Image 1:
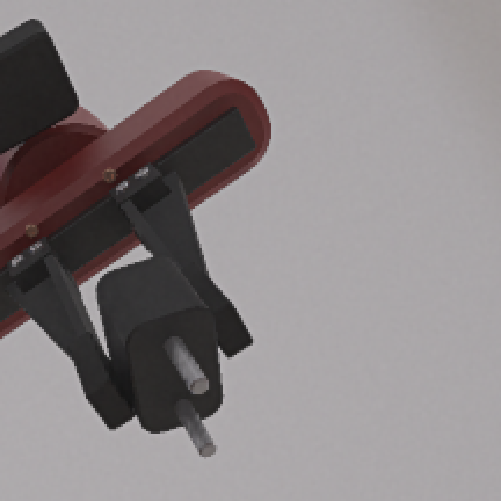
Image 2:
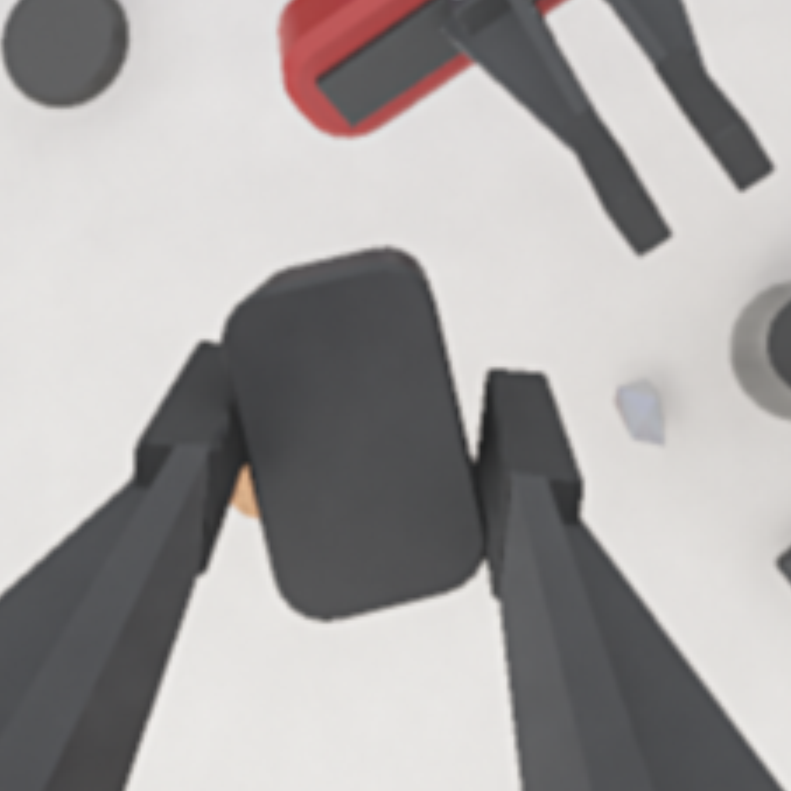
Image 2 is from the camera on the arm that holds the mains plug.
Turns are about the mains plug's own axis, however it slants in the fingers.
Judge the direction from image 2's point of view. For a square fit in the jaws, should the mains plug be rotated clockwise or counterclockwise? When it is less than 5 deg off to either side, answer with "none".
clockwise
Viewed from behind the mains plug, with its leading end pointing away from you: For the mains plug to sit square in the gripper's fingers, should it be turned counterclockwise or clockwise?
clockwise
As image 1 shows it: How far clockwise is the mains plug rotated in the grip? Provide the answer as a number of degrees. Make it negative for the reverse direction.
18.9
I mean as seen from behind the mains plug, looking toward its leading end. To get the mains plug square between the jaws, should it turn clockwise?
yes
